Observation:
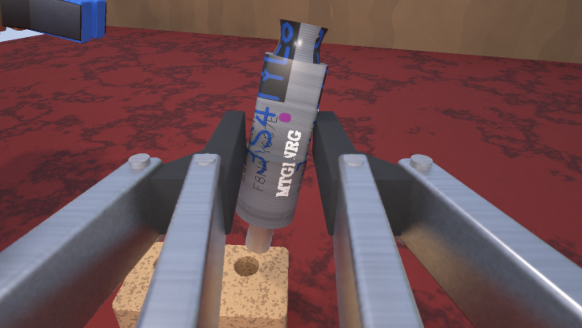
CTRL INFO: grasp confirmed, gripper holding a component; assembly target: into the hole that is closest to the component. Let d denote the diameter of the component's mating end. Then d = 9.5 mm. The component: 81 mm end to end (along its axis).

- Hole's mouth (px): (246, 265)
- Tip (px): (257, 245)
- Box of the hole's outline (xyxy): [234, 255, 259, 275]
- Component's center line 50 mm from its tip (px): (283, 120)
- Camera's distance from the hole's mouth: 14.0 cm
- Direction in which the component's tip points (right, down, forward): [-0.19, 0.93, 0.30]
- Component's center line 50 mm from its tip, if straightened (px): (252, 126)
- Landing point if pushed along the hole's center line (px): (258, 266)
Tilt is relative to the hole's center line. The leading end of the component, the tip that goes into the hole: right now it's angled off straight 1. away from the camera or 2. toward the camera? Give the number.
2
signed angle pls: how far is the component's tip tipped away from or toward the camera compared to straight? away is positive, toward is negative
-8.6°
